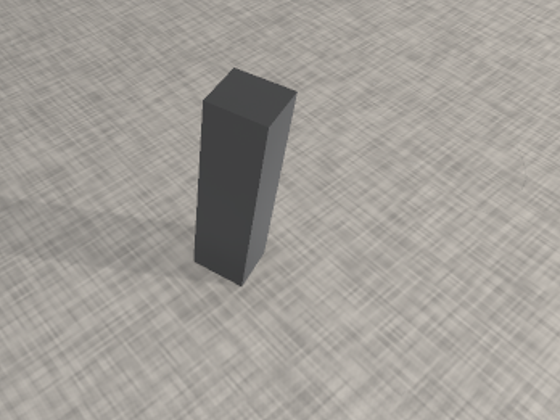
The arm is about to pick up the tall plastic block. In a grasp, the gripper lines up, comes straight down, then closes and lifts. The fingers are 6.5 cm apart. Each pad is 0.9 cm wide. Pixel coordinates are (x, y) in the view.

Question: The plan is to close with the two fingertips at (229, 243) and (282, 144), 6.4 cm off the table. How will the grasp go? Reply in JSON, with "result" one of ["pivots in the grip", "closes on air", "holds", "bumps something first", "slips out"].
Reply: {"result": "holds"}
